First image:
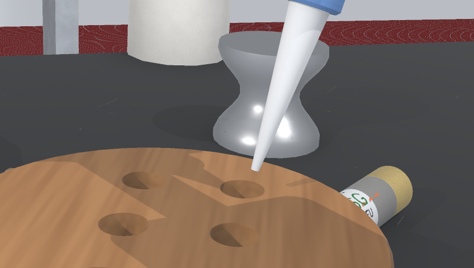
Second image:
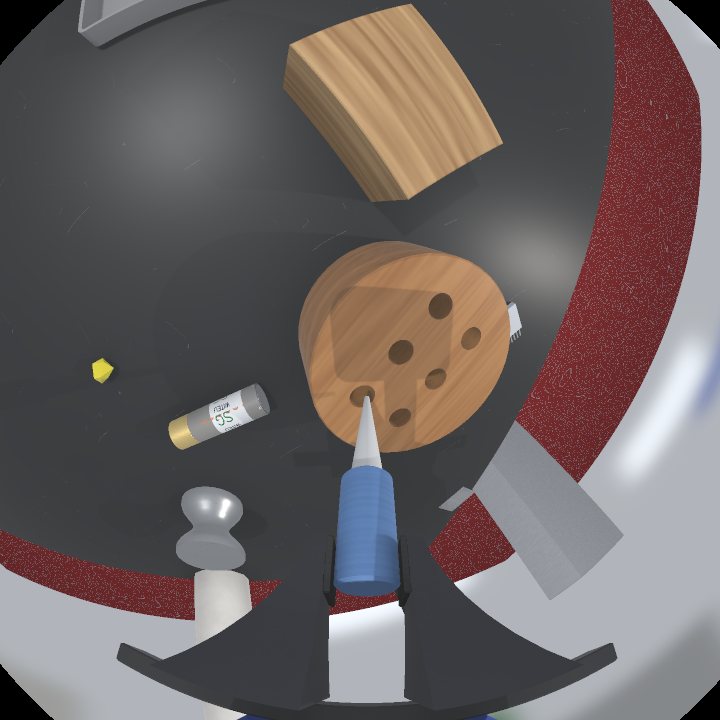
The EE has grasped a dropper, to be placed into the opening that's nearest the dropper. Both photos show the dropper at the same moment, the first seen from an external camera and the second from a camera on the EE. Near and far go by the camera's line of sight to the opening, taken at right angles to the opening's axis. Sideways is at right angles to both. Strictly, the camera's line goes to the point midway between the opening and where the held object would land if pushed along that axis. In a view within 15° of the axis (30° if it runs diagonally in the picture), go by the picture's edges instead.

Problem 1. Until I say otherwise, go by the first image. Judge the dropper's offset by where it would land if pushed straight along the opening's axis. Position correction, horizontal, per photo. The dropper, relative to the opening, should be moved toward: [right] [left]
Left
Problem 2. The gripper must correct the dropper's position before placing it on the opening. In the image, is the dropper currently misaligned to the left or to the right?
To the right
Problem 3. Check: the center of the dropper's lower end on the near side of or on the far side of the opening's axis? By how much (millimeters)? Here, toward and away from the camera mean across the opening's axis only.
near side, 3 mm
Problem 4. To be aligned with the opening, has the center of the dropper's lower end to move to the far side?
yes
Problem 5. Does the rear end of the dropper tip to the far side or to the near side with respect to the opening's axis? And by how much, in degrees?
far side, 11°
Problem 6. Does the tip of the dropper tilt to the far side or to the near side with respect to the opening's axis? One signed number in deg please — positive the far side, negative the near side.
-11
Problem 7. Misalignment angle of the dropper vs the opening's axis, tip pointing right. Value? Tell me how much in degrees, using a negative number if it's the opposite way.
-14
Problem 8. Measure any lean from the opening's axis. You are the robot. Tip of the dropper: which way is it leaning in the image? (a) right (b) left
b
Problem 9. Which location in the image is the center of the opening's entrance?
(242, 188)
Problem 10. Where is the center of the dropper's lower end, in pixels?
(254, 170)
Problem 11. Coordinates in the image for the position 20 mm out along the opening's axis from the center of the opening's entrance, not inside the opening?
(247, 125)
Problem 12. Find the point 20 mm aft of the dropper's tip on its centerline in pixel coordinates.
(276, 104)
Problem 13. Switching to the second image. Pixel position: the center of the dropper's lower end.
(366, 397)
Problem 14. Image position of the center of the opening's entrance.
(362, 396)
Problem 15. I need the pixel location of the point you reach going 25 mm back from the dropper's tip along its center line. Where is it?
(366, 433)
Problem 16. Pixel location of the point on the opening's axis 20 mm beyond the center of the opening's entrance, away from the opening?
(375, 421)
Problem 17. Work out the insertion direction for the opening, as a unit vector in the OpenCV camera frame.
[-0.30, -0.47, 0.83]
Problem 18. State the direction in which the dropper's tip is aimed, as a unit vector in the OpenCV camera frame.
[0.00, -0.48, 0.87]
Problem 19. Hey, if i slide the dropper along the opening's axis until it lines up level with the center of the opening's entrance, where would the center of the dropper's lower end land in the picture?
(362, 389)
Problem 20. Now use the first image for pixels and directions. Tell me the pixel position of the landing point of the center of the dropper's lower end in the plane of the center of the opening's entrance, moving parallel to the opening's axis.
(252, 194)
